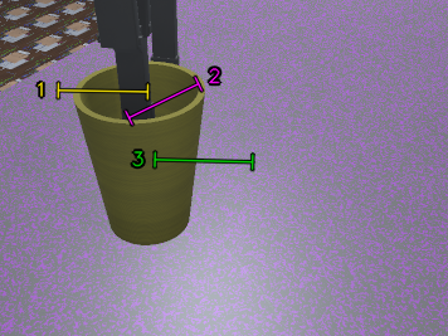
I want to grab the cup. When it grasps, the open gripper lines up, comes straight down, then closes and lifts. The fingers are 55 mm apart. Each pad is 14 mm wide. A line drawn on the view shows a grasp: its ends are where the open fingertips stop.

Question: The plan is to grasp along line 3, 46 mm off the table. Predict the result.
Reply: It's held firmly, and lifts cleanly.
